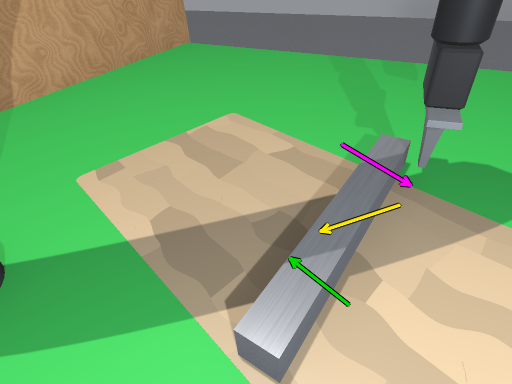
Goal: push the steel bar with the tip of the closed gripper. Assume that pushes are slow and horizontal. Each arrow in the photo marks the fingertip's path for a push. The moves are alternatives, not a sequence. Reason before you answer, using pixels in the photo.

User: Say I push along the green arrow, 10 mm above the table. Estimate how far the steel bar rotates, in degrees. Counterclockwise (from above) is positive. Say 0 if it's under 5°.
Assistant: Center of mass: (346, 220)
Path: (348, 304) to (290, 258)
Looking along the push, its line passes 63 mm left of the center of mass.
Pushing on the left turns it clockwise.
Answer: -17

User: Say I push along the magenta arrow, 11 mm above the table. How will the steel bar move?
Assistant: Center of mass: (346, 220)
Path: (342, 144) to (410, 184)
Looking along the push, its line passes 91 mm left of the center of mass.
Pushing on the left turns it clockwise.
Answer: It slides, and turns clockwise by about 20° (seen from above).
